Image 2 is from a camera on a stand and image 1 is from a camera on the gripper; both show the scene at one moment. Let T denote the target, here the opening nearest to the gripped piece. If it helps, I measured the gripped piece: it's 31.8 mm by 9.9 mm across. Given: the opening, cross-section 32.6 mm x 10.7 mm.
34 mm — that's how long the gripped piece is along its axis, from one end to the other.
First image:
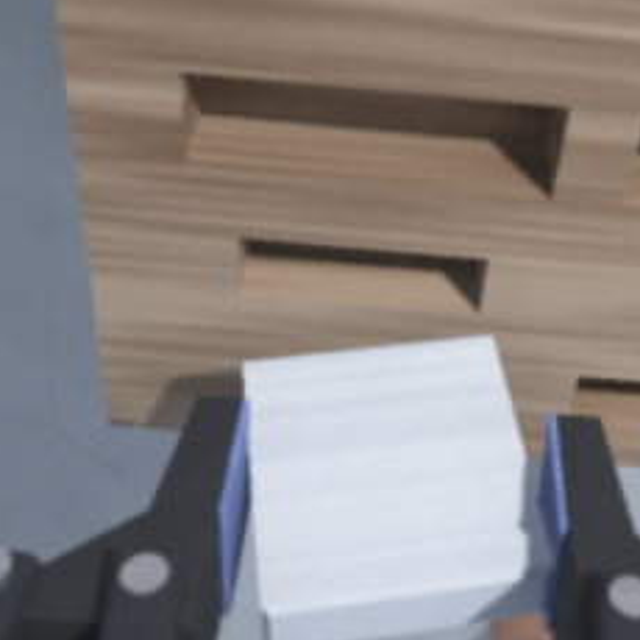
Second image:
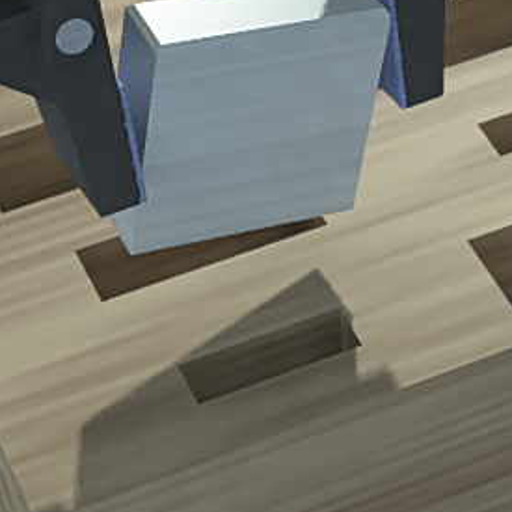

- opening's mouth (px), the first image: (361, 276)
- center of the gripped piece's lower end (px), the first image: (368, 368)
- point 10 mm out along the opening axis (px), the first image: (355, 334)
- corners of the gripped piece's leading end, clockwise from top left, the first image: (249, 360), (484, 335), (479, 374), (252, 400)
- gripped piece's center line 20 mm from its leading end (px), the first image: (391, 504)
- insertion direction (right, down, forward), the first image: [0.02, -0.62, 0.78]
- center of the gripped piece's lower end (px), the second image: (228, 212)
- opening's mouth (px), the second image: (201, 237)
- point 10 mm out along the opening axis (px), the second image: (195, 184)
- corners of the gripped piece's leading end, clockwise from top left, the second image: (109, 213), (316, 173), (343, 211), (133, 254)
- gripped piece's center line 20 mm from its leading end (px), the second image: (247, 93)
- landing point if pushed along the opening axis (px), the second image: (233, 264)
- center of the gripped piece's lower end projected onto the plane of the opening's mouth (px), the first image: (373, 311)
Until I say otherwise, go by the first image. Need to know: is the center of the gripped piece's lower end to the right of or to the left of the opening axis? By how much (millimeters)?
2.0 mm right
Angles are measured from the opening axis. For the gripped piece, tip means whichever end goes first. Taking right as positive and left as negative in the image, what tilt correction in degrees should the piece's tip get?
12°
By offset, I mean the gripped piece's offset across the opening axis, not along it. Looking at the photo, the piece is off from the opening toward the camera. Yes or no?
No
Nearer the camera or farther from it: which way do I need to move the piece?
Nearer the camera.
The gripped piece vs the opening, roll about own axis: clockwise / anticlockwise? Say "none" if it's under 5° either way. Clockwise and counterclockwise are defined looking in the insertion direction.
none
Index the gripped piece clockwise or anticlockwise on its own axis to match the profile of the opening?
clockwise
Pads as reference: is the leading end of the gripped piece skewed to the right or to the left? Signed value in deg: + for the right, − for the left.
-12
